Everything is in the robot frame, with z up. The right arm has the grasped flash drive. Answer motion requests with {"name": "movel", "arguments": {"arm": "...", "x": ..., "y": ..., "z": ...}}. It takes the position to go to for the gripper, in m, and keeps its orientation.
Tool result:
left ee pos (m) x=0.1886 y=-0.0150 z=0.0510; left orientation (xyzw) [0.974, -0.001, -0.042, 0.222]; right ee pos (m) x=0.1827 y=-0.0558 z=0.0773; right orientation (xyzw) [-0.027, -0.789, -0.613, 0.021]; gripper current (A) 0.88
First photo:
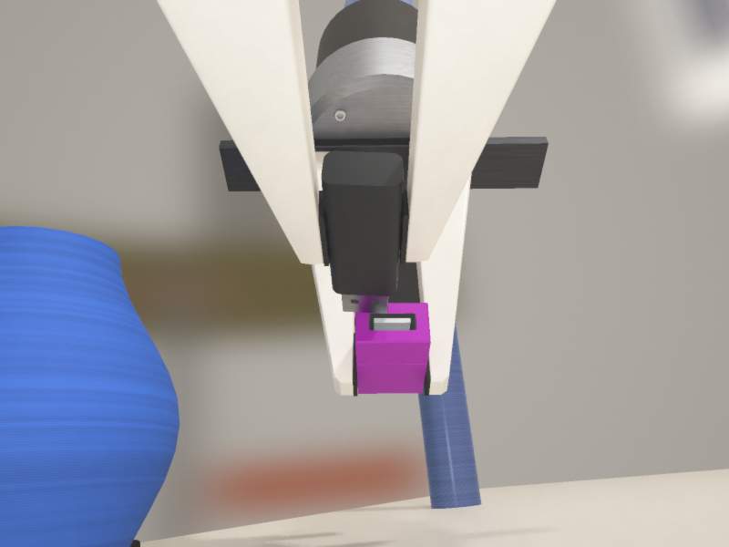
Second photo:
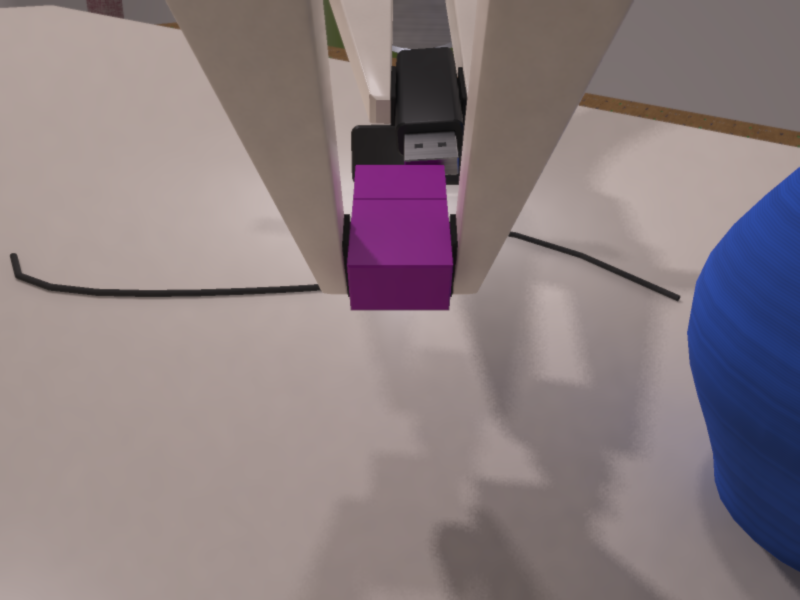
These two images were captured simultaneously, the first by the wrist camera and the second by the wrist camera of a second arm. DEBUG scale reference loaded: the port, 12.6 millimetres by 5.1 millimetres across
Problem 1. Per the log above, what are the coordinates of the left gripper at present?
x=0.1886 y=-0.0150 z=0.0510
